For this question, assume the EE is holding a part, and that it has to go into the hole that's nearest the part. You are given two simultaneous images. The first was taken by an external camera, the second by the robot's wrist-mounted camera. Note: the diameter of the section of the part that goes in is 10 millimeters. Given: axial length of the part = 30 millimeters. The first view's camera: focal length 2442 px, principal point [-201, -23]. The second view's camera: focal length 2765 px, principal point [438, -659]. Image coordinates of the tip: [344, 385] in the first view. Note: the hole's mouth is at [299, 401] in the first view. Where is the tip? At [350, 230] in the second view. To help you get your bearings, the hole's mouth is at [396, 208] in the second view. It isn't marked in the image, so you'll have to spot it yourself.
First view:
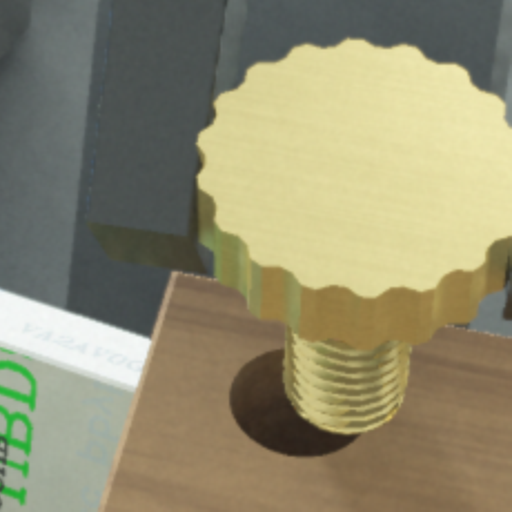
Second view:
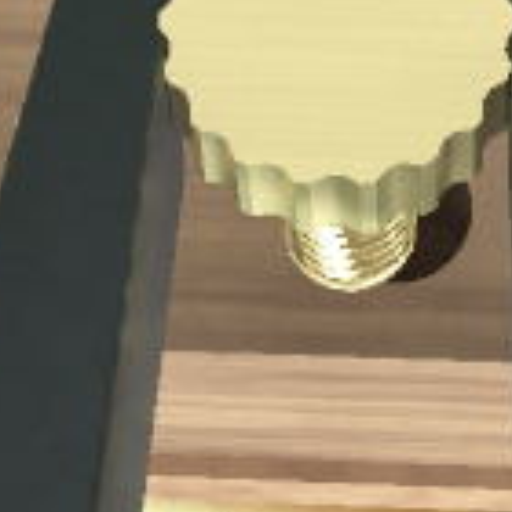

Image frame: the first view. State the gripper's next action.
Swing the part's back end 6 degrees to the far side, pivoting on its tip. Move the part 3.5 mm left and 1.7 mm to the near side. Then guide it straight in.
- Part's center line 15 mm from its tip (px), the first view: [352, 278]
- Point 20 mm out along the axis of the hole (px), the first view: [311, 236]
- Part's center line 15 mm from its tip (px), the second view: [345, 128]
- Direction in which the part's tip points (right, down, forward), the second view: [0.00, 0.70, 0.71]
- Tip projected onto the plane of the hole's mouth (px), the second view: [351, 233]
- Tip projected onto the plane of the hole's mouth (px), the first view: [344, 390]
